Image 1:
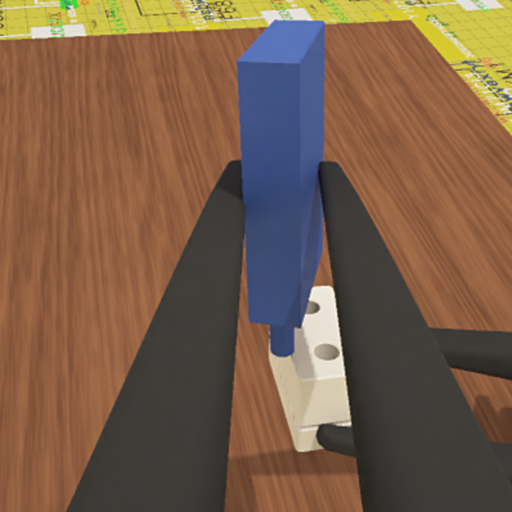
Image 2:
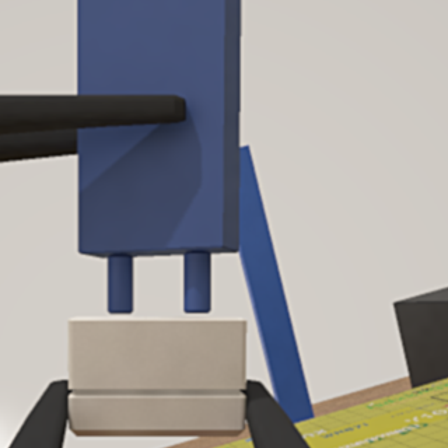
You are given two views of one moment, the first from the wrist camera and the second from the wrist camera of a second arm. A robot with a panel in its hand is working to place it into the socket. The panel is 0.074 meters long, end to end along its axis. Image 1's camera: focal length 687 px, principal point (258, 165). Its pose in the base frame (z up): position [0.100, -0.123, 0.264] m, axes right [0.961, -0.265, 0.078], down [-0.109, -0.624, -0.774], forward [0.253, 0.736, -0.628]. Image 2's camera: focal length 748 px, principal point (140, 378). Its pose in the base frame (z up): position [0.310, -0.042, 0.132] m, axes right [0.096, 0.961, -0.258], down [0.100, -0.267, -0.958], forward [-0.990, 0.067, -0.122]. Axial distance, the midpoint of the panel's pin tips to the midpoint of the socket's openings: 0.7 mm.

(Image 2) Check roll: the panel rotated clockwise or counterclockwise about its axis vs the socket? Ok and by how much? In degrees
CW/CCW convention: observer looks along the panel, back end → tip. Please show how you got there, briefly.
Across its tip, its midline runs from (108, 314) to (209, 313)
Matched to the socket, that would run from (103, 313) to (212, 313)
So it's rolled about 24° clockwise
So: clockwise, 24°
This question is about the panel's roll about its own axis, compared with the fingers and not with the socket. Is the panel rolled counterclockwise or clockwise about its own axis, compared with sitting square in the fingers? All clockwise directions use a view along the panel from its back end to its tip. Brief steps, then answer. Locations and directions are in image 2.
Across its tip, its midline runs from (108, 314) to (209, 313)
Square in the fingers, that would run from (104, 313) to (212, 313)
So it's rolled about 12° clockwise
So: clockwise
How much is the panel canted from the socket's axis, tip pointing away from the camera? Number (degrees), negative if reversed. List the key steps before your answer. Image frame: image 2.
Tip at (157, 313)
50 mm back along its center line: (158, 80)
If it were straight, that would be at (158, 77)
The difference has a component of 2.7 px farther from the camera
At about 1.39 px/mm, that's 2.7 / 1.39 = 1.9 mm
Its back end leans asin(1.9 / 50) = 2° that way, so its tip points closer to the camera
So: -2
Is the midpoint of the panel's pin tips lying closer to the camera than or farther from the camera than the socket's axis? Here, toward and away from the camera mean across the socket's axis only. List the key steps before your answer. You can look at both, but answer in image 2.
Image 2: tip at (157, 313), socket at (156, 317)
Image 1: tip at (289, 327), socket at (316, 327)
Let g be the gap along the axis, d the offset away from image 2's camera, and s the offset to the right in image 2
s ≈ 0.3 mm
In image 2 it looks 0.9 mm out along the axis: 1.0 g + 0.02 d = 0.9
In image 1 it looks -6.9 mm across the axis (right is positive): -0.96 d - 0.27 s = -6.9
Solving: g = 0.8 mm, d = 7.1 mm
So: farther
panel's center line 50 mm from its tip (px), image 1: (286, 145)
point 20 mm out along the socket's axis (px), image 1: (320, 260)
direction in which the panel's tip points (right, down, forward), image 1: [0.03, 0.91, 0.42]
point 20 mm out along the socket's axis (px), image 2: (156, 221)
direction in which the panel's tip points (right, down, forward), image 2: [0.00, 1.00, 0.06]
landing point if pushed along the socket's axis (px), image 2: (157, 317)
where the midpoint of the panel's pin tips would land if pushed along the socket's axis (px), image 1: (289, 329)
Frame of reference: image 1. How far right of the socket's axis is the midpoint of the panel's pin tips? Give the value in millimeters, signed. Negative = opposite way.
-6.9
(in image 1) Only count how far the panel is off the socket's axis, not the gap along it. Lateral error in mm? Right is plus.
-6.9 mm
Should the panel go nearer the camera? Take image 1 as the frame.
No
